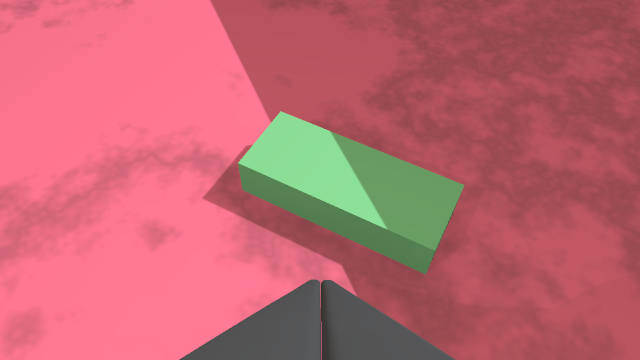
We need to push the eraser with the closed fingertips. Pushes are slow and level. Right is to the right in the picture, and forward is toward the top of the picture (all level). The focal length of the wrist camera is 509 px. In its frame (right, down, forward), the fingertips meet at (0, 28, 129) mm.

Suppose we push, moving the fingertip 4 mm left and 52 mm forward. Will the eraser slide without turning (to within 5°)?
No.

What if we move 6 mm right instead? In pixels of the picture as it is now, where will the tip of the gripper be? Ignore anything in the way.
(342, 289)
